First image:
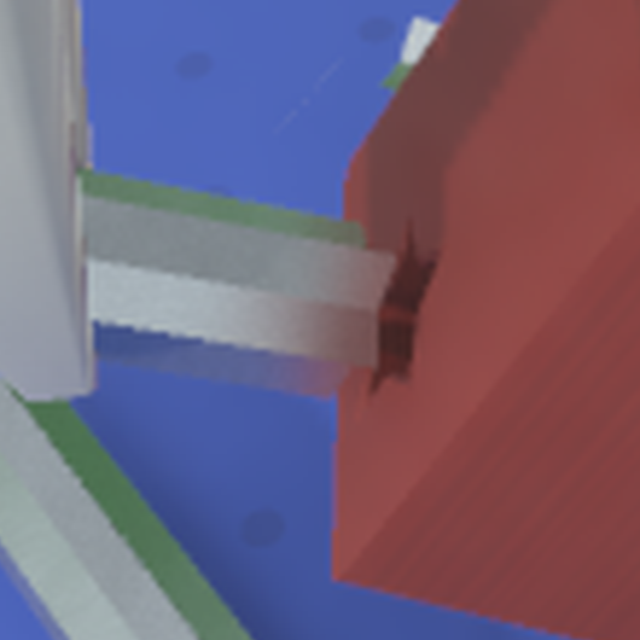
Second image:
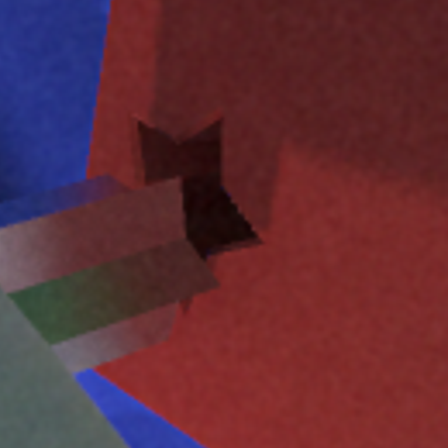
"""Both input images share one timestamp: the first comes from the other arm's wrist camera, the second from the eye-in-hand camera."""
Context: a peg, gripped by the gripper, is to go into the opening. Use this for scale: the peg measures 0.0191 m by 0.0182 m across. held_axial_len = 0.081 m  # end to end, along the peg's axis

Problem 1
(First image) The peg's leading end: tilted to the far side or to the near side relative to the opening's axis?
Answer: Far side
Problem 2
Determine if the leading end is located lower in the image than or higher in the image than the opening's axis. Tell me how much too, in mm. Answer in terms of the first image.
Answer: 0.5 mm lower
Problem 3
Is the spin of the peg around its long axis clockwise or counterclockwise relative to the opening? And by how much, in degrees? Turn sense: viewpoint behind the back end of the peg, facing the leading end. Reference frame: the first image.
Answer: 0°
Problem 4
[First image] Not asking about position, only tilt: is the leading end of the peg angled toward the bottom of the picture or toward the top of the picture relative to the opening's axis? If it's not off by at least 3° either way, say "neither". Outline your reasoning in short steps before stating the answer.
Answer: Leading end at (357, 310)
30 mm back along its center line: (89, 262)
If it were straight, that would be at (91, 234)
The difference has a component of 27.7 px toward the bottom of the picture
At about 9.92 px/mm, that's 27.7 / 9.92 = 2.8 mm
Its back end leans asin(2.8 / 30) = 5° that way, so its leading end points toward the top of the picture
Answer: Up
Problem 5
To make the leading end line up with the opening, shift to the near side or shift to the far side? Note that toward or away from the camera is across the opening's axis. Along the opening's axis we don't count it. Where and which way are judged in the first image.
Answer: Far side
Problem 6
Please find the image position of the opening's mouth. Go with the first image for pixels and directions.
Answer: (394, 316)
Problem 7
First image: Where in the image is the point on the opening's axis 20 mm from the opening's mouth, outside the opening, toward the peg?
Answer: (224, 267)
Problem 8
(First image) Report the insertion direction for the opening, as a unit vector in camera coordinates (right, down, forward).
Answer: [0.89, 0.31, 0.33]
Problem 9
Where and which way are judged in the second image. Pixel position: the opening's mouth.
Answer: (178, 201)
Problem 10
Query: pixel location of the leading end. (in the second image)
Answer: (154, 249)
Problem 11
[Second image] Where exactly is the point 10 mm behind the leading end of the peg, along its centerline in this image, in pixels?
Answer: (81, 272)
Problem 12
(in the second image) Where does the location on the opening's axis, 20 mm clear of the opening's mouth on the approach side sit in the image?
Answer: (34, 223)
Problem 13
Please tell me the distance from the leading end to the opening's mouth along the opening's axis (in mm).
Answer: 5.8
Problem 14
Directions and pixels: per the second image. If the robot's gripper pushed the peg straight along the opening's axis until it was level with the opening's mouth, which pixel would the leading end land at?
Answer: (193, 242)
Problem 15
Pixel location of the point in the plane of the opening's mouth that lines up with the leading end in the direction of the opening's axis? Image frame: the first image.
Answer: (406, 325)
